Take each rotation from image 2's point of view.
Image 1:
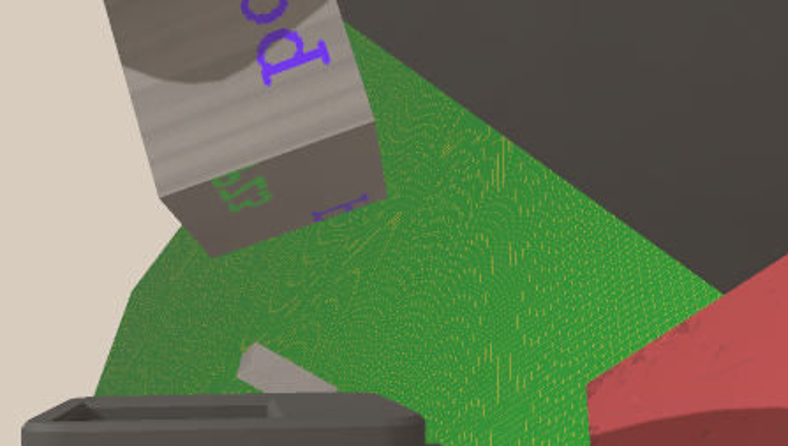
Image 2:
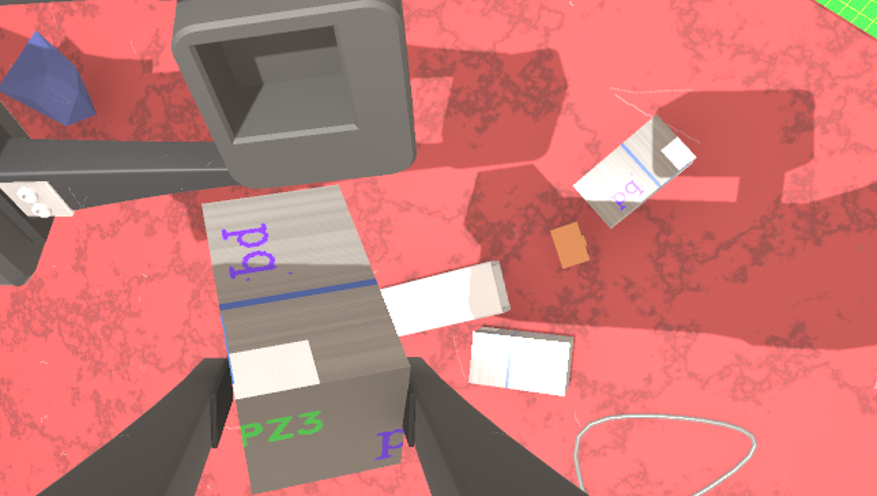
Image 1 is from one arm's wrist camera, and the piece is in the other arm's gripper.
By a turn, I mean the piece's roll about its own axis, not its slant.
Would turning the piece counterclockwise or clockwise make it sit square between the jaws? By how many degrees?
2° clockwise
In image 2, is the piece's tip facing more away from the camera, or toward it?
away
